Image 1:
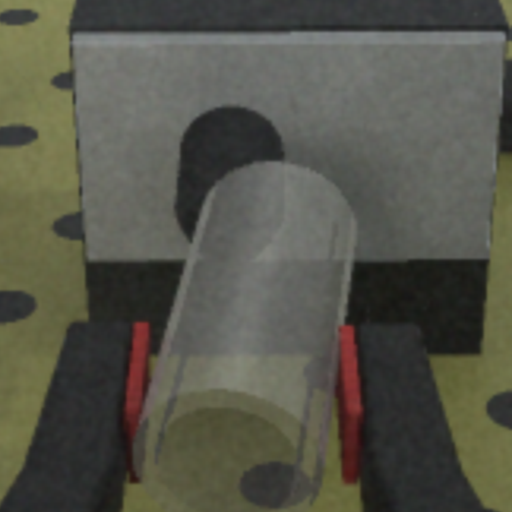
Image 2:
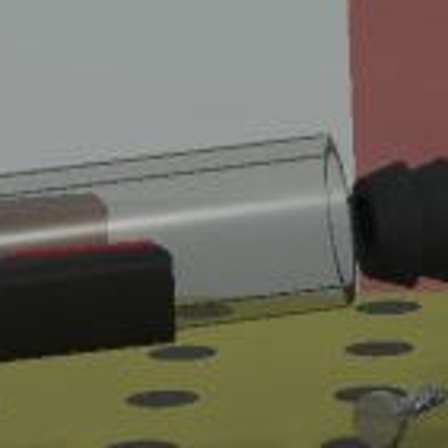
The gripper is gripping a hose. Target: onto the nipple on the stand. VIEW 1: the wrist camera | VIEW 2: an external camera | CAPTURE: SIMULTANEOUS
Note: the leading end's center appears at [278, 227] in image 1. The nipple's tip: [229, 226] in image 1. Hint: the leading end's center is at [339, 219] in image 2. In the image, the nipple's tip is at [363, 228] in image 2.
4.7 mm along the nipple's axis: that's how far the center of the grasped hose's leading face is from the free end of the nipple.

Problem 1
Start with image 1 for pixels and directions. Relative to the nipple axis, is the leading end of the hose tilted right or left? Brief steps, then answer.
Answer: Leading end at [278, 227]
30 mm back along its center line: [247, 371]
If it were straight, that would be at [281, 359]
The difference has a component of 34.4 px left
At about 8.82 px/mm, that's 34.4 / 8.82 = 3.9 mm
Its back end leans asin(3.9 / 30) = 7° that way, so its leading end points right
So: right

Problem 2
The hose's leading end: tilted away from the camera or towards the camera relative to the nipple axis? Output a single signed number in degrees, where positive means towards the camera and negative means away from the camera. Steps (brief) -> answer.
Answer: Leading end at [278, 227]
30 mm back along its center line: [247, 371]
If it were straight, that would be at [281, 359]
The difference has a component of 13.5 px away from the camera
At about 7.27 px/mm, that's 13.5 / 7.27 = 1.9 mm
Its back end leans asin(1.9 / 30) = 4° that way, so its leading end points towards the camera
So: 4

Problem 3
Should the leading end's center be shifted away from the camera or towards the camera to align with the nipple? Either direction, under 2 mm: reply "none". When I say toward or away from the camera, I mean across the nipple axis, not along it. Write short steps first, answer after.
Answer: Image 1: leading end at [278, 227], nipple at [229, 226]
Image 2: leading end at [339, 219], nipple at [363, 228]
Let g be the gap along the axis, d the offset away from image 1's camera, and s the offset to the right in image 1
s ≈ 6.4 mm
In image 1 it looks 0.0 mm out along the axis: 0.5 g + 0.87 d - 0.03 s = 0.0
In image 2 it looks 2.7 mm out along the axis: 0.96 g + 0.06 d - 0.28 s = 2.7
Solving: g = 4.8 mm, d = -2.6 mm
So: away

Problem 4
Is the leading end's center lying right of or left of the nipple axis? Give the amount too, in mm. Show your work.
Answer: Leading end at [278, 227], nipple at [229, 226]
Gap along the axis ≈ 4.7 mm
Pushed straight on, it lands at [277, 210]
Its miss has a component of 47.9 px right
Scale that way ≈ 7.53 px/mm
Offset = 47.9 / 7.53 = 6.4 mm
So: right, 6.4 mm
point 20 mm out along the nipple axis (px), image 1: [227, 307]
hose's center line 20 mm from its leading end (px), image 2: [170, 241]
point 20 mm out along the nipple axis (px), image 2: [200, 243]
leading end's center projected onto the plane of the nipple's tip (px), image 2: [378, 216]

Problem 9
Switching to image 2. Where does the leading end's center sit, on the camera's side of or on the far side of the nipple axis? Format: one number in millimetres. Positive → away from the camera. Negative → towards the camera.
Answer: -6.7
